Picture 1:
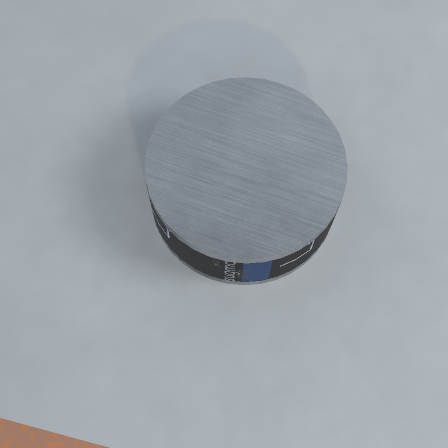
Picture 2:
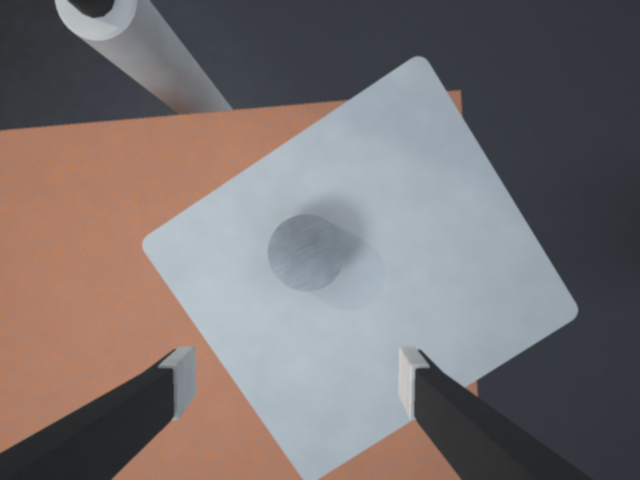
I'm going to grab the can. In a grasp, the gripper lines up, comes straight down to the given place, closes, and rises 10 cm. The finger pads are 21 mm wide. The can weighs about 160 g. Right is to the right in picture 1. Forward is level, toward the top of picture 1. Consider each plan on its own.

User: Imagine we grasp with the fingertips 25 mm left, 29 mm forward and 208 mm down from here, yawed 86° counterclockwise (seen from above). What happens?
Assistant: A finger hits the can on the way in.

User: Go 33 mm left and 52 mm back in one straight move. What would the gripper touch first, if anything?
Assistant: Nothing

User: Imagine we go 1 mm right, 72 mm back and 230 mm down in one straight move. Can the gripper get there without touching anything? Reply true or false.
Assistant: false

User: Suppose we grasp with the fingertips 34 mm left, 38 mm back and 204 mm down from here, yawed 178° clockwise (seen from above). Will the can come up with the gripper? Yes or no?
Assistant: Yes

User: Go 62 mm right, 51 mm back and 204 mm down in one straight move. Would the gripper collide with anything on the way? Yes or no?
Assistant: Yes

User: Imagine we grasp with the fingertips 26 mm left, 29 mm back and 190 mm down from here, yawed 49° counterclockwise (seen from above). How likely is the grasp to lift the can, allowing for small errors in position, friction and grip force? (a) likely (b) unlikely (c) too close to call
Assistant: a
